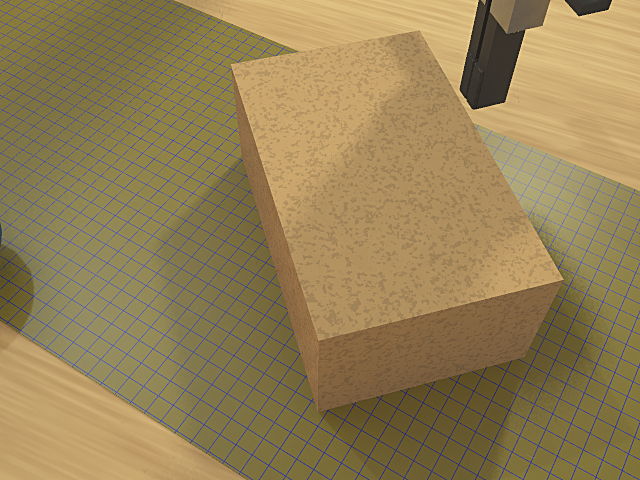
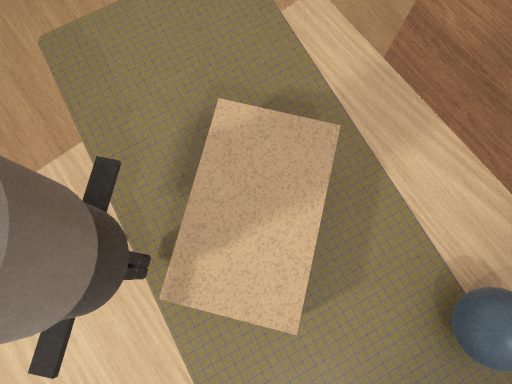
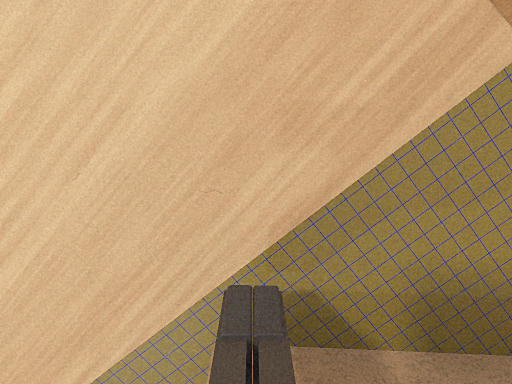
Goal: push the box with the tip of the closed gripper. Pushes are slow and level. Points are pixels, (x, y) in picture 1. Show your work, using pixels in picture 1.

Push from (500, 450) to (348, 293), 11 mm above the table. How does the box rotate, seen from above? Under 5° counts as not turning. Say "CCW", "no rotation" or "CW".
Center of mass: (372, 206)
Looking along the push, its line passes 32 mm left of the center of mass.
Pushing on the left turns it clockwise.
Answer: CW
